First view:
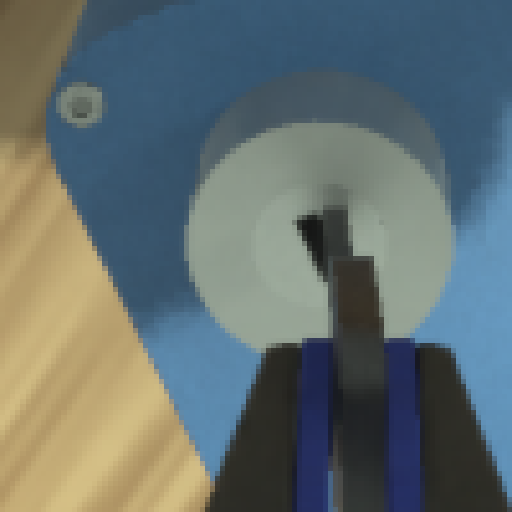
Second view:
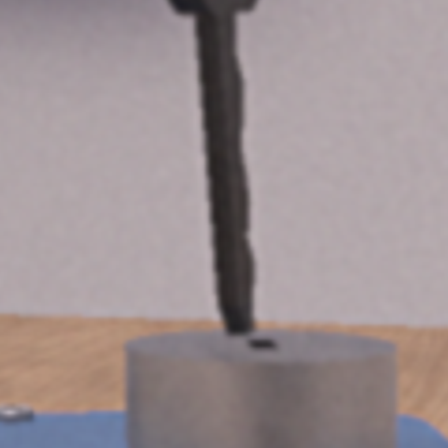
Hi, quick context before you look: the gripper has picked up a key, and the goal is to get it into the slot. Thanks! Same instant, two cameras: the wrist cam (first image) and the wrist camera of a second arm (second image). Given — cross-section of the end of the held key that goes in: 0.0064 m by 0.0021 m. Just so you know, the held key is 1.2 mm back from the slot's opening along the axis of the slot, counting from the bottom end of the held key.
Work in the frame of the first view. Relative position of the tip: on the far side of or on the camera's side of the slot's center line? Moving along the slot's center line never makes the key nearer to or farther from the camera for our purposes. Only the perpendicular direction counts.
camera's side
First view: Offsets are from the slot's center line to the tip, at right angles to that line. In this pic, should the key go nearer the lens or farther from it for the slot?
Farther
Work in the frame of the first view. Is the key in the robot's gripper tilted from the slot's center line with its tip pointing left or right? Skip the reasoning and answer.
left
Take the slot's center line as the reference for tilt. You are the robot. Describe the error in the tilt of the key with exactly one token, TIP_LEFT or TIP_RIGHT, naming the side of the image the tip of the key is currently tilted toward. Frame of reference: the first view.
TIP_LEFT
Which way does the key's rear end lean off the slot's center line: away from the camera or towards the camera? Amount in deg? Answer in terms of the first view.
towards, 3°
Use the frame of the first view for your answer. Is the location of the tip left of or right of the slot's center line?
right
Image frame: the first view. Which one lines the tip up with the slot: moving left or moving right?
left
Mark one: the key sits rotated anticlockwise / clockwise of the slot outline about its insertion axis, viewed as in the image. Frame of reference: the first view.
clockwise
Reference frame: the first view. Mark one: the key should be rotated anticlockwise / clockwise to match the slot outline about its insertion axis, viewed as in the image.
anticlockwise
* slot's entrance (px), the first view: [319, 246]
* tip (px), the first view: [333, 229]
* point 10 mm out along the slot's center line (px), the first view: [318, 292]
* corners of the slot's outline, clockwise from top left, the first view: [293, 219], [317, 210], [345, 271], [322, 281]
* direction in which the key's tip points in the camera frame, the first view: [-0.06, -0.28, 0.96]
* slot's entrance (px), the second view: [262, 344]
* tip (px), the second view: [241, 333]
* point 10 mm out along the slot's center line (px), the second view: [261, 233]
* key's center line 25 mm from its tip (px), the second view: [219, 47]
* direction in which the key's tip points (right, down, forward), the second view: [0.03, 0.96, 0.26]
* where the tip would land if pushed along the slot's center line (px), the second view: [241, 347]
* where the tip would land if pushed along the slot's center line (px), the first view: [333, 223]
